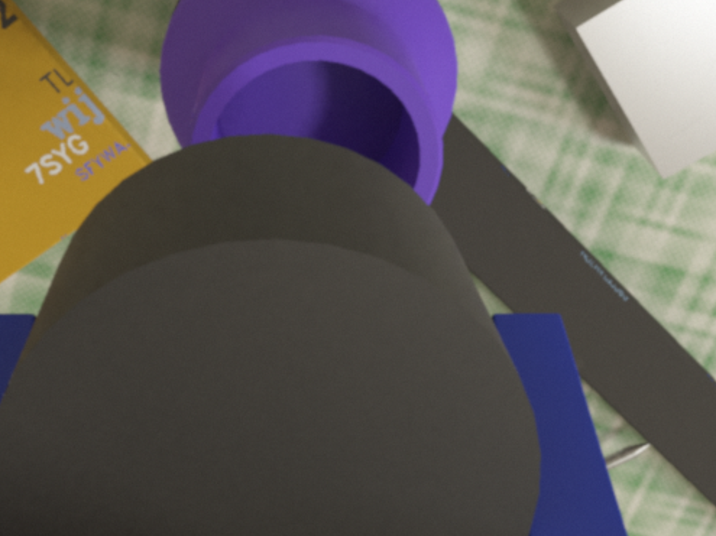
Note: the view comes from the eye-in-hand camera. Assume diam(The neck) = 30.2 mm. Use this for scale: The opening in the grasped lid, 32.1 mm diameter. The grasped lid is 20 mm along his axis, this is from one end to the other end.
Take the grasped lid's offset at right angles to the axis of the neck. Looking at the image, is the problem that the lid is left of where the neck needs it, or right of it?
It's left of it.
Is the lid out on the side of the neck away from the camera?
Yes
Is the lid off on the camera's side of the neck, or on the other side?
the other side
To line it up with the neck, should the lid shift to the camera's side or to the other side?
the camera's side
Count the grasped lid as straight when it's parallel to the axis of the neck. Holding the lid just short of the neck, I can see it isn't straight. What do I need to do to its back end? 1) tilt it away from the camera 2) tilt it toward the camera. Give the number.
1
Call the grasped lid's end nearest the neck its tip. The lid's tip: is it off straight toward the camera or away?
Away, by 3°.
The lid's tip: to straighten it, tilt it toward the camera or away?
Toward, by 3°.
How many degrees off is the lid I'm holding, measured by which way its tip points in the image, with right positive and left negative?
-2°
